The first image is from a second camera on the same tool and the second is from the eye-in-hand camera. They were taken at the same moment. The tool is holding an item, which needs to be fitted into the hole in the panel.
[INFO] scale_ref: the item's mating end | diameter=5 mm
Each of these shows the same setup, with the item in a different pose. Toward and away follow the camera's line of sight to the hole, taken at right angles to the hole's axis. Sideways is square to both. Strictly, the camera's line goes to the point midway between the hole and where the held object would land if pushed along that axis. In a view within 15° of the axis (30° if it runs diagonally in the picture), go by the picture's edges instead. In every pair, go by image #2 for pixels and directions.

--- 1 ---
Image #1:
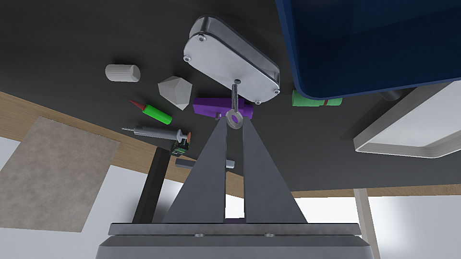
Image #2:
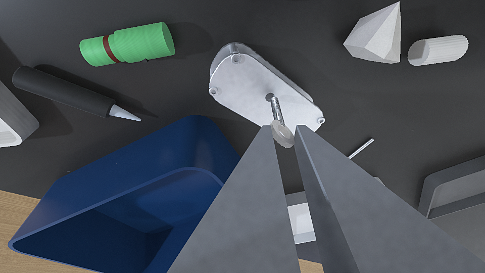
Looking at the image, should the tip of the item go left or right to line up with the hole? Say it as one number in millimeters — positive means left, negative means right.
1.6
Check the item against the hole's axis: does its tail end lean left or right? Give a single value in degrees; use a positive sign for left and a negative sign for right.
6
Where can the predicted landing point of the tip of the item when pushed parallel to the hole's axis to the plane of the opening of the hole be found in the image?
[272, 96]
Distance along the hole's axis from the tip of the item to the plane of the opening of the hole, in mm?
4.2 mm

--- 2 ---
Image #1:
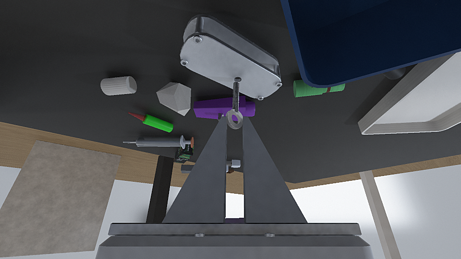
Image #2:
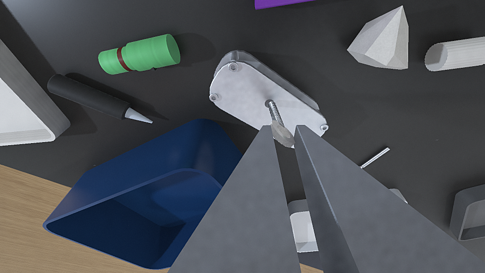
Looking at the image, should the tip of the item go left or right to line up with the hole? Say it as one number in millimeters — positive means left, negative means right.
1.3
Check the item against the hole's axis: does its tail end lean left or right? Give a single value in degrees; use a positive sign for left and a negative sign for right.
-3
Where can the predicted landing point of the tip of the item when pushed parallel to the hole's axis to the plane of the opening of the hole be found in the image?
[271, 102]
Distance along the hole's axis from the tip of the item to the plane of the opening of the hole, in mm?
2.9 mm
